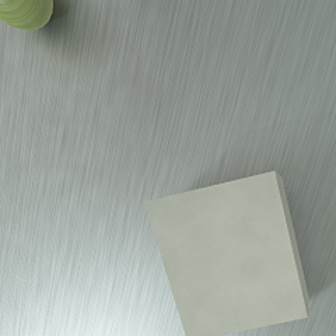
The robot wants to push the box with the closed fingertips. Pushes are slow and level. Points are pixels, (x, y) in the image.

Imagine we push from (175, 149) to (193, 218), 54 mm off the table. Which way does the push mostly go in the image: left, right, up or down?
down

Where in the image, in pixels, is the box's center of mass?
(236, 256)

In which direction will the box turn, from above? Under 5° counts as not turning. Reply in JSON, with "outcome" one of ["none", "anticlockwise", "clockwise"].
{"outcome": "anticlockwise"}
